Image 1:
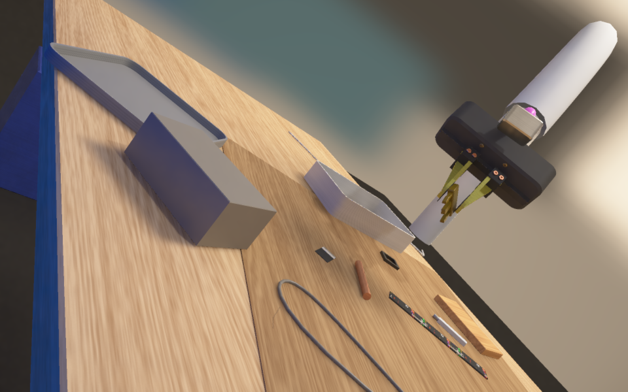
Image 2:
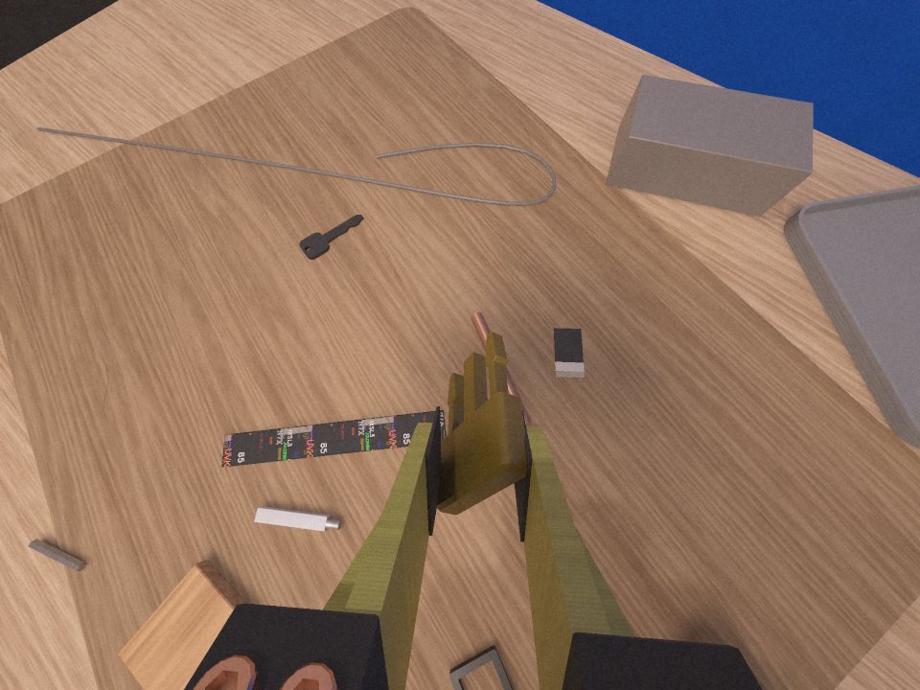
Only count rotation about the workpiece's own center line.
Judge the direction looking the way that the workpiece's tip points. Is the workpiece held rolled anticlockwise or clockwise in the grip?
clockwise
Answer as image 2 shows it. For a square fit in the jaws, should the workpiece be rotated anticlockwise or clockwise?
anticlockwise
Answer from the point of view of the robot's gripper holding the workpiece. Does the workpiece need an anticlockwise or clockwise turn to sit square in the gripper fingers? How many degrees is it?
31.7 degrees anticlockwise
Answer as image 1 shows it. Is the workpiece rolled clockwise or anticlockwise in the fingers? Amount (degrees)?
31.7 degrees anticlockwise
